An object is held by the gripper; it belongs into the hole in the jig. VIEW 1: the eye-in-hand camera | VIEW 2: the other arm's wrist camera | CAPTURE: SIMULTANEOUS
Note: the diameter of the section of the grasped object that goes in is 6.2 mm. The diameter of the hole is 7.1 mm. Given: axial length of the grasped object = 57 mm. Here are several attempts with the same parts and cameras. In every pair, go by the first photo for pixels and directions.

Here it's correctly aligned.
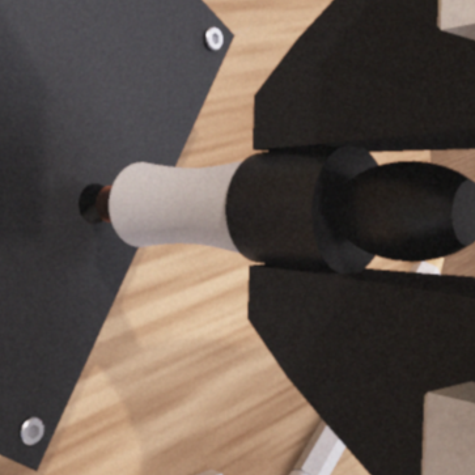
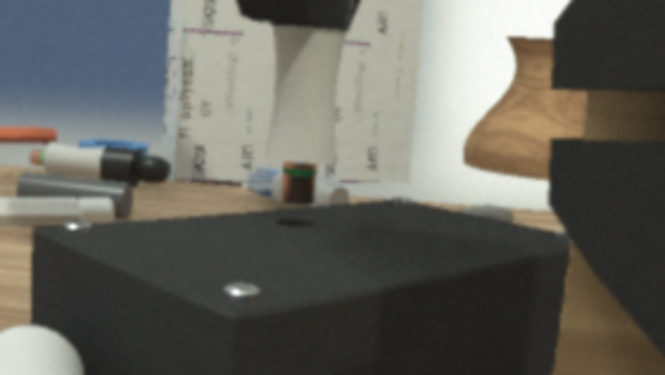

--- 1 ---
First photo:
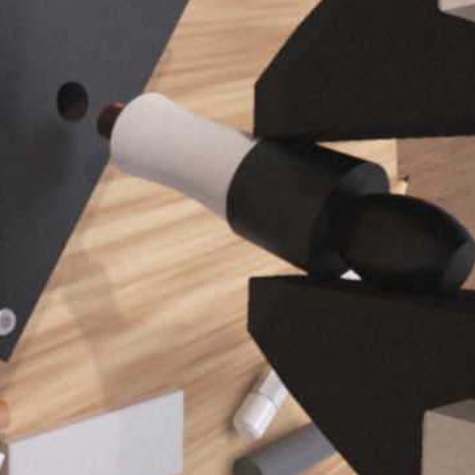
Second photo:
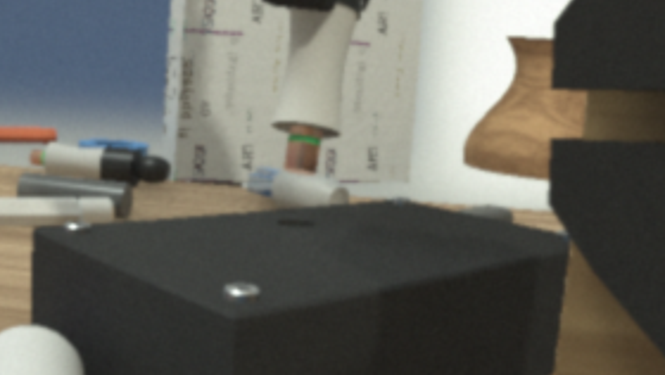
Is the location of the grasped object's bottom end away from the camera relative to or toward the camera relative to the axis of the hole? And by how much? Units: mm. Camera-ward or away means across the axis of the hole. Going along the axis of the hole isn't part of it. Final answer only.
away, 1 mm

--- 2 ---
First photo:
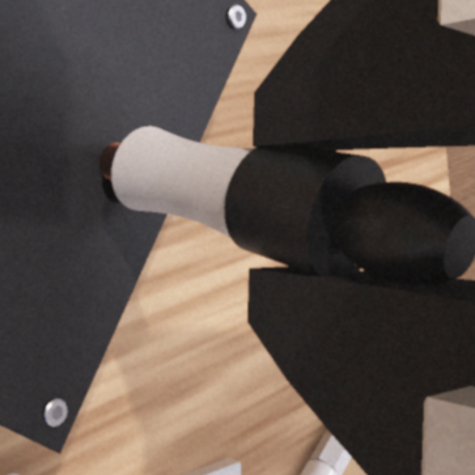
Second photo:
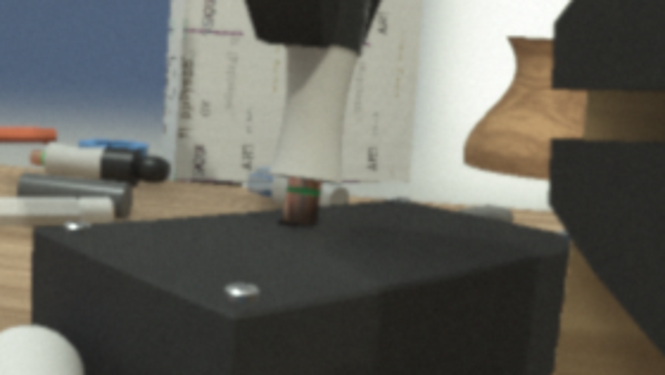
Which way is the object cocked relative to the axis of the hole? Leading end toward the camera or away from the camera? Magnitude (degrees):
away, 1°
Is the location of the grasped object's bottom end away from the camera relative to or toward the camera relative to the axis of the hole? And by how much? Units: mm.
toward, 1 mm

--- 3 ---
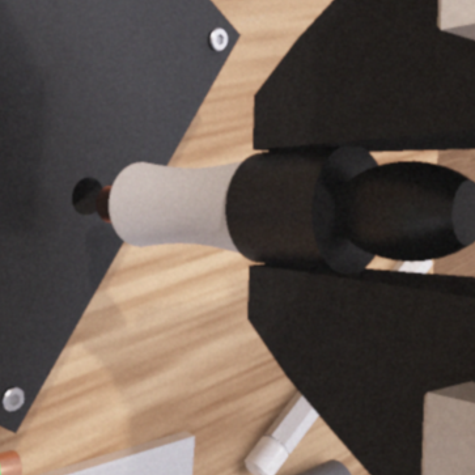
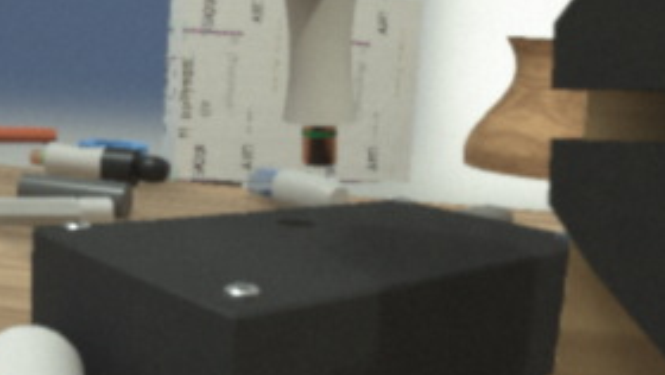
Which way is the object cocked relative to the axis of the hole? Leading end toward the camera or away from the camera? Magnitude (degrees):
toward, 1°
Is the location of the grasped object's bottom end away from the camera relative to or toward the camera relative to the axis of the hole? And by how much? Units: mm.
toward, 4 mm

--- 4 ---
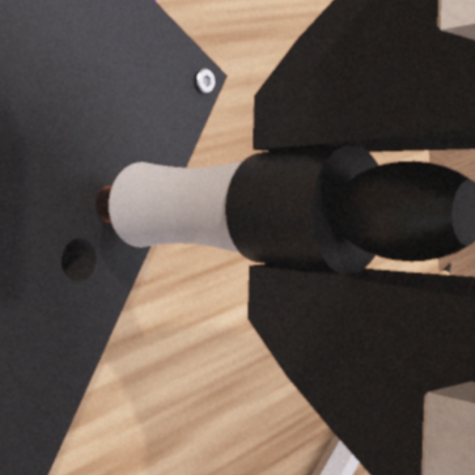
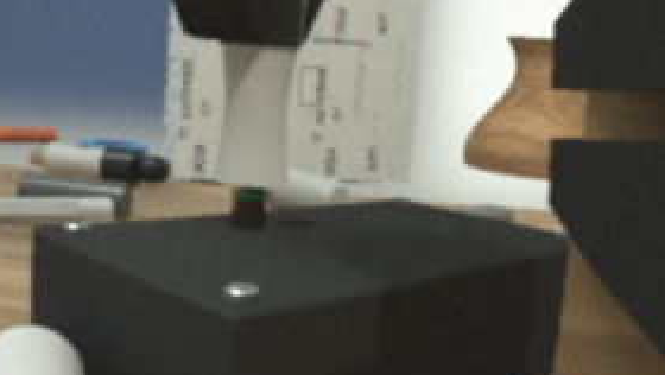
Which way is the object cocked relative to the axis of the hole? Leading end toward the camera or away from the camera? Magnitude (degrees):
0°
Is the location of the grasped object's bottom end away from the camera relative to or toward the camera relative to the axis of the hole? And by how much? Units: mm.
away, 5 mm
